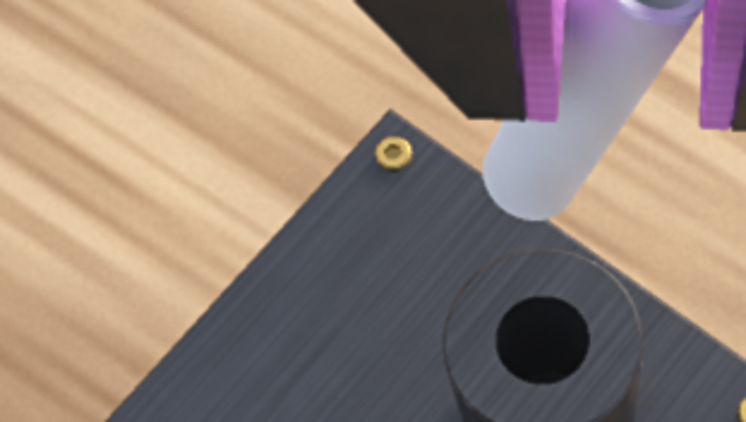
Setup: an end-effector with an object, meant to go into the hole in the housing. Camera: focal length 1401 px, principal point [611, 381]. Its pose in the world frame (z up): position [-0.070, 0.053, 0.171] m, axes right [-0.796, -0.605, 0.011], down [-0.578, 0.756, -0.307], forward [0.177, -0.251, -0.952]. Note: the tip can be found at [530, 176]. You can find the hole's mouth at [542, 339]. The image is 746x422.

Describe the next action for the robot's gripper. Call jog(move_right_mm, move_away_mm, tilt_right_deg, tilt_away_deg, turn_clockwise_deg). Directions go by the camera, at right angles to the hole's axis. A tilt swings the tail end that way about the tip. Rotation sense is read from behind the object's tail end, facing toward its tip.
jog(-0.4, -4.6, -17, 2, 0)
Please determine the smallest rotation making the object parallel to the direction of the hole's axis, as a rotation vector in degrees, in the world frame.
[-11, 14, 0]
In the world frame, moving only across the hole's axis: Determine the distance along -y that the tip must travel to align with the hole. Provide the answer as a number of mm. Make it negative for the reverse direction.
-3.6
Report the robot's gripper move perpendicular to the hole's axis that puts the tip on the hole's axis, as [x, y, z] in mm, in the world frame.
[-2.9, 3.6, 0.0]
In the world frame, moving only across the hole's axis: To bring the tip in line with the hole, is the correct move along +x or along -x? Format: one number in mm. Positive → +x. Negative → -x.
-2.9
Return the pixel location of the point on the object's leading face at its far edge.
[526, 132]
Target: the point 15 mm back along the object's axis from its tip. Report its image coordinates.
[580, 91]
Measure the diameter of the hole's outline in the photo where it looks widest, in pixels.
95
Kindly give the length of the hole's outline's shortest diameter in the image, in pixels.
89
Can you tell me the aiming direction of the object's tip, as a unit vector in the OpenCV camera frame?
[-0.31, 0.30, 0.90]
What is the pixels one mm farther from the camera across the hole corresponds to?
9.0
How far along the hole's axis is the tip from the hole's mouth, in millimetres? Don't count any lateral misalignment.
29.0 mm
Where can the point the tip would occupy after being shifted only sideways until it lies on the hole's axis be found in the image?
[530, 225]
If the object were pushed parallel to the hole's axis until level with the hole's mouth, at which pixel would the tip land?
[542, 298]
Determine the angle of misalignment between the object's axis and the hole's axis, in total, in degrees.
17.4
